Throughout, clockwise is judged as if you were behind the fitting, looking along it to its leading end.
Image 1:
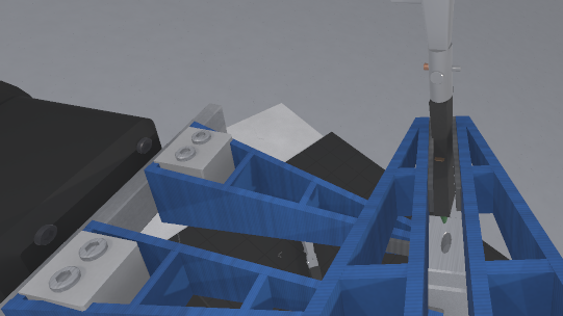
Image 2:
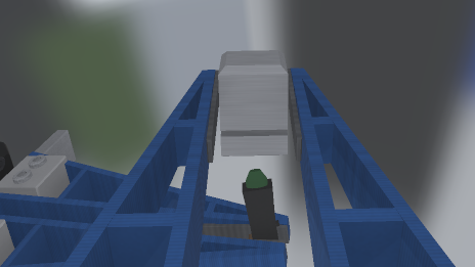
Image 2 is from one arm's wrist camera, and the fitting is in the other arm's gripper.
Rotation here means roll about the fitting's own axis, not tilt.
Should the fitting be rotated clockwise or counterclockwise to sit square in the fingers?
counterclockwise
